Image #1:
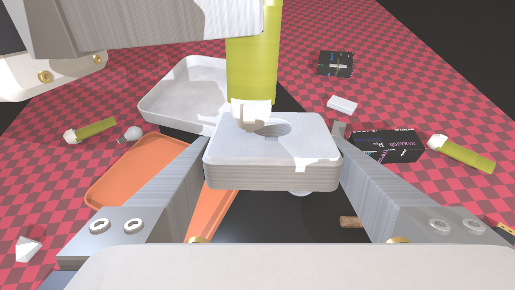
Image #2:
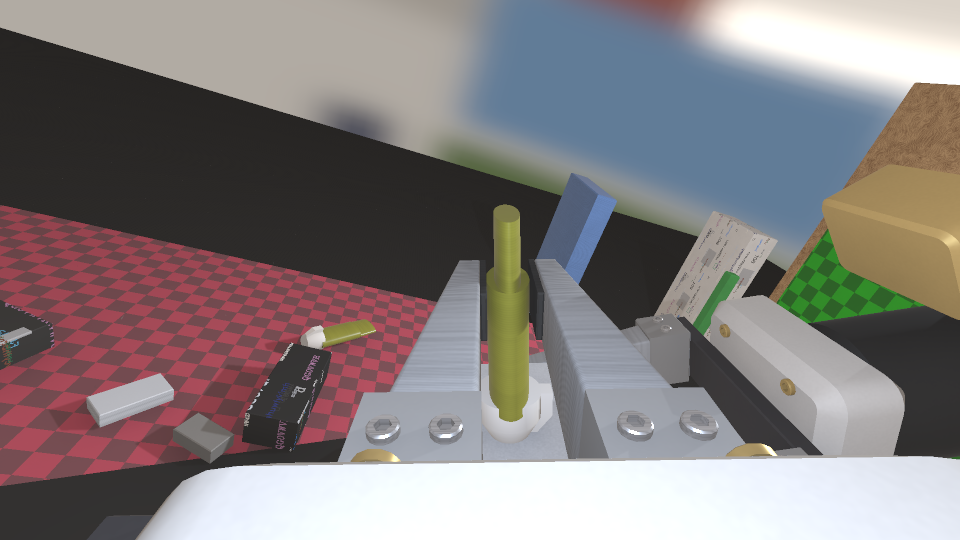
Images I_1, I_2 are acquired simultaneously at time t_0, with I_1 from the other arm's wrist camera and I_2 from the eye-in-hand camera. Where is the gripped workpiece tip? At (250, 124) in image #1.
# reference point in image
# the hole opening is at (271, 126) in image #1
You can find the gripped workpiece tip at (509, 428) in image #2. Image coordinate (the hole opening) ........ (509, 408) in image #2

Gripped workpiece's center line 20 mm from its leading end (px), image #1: (251, 86)
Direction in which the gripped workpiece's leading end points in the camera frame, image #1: [-0.03, 0.86, 0.51]
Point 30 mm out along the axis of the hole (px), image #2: (510, 334)
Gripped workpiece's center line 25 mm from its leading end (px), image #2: (508, 362)
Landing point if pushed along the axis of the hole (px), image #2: (509, 430)
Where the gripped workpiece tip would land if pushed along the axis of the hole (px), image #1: (250, 125)
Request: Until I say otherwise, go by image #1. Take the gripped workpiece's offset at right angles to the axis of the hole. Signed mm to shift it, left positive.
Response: -10.7 mm
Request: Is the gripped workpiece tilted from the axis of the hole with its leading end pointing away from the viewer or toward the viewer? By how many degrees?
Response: 1° toward
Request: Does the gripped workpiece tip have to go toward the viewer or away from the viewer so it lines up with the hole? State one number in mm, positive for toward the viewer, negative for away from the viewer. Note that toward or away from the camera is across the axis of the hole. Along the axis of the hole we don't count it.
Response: 1.0
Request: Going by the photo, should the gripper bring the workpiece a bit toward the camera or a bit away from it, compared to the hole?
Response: A bit toward the camera, 1.0 mm.
